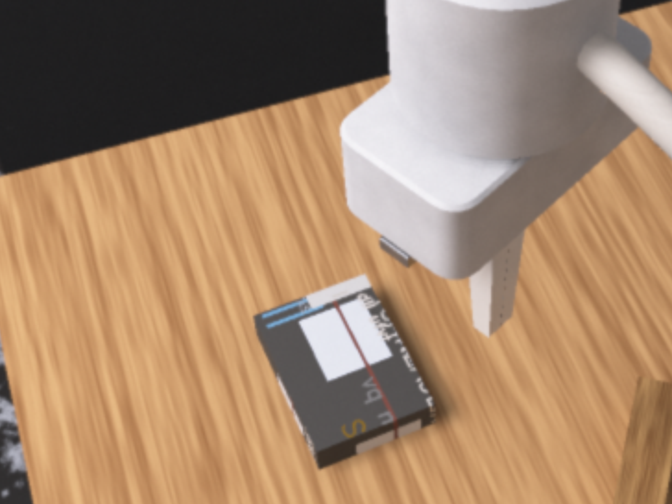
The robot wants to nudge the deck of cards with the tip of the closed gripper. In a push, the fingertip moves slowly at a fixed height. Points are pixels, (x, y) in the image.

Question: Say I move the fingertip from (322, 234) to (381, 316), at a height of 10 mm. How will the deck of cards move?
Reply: It slides, and turns clockwise by about 20° (seen from above).
